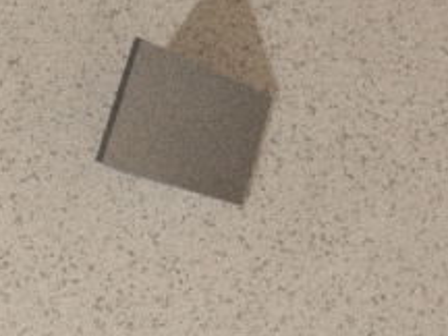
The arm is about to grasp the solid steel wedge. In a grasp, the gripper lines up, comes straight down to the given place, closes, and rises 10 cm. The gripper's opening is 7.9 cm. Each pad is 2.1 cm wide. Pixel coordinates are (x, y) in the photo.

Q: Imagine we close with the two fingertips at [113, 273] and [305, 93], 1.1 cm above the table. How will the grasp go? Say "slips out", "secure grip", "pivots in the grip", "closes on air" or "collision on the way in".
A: slips out
